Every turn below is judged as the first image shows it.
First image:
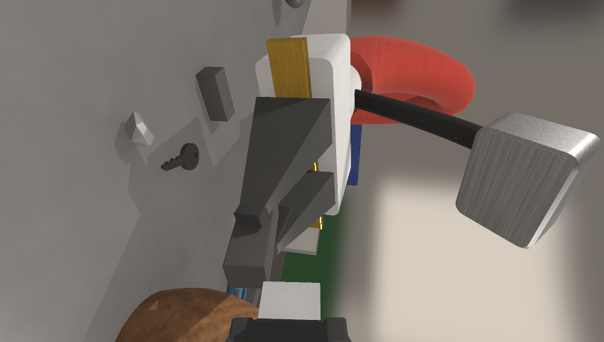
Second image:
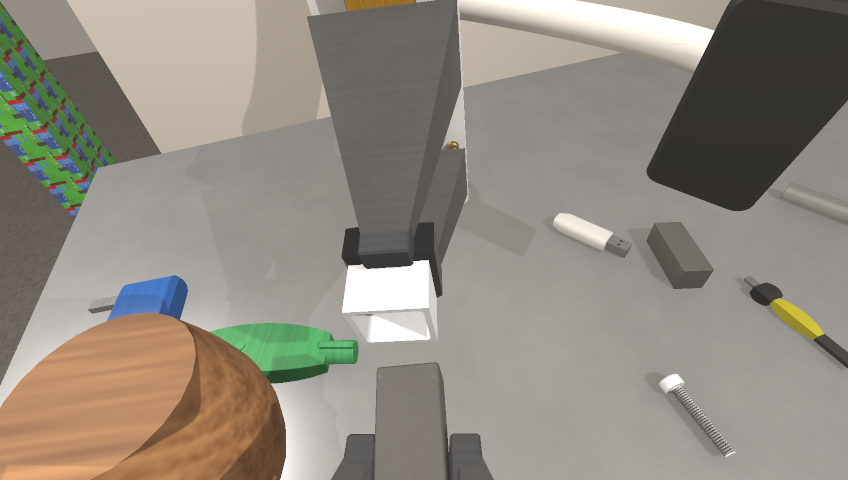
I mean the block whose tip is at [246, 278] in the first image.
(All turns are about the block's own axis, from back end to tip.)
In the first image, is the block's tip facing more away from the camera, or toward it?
Toward
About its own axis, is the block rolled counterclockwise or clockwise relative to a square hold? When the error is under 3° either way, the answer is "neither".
Clockwise
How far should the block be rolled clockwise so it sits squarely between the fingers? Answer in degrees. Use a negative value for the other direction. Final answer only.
-6
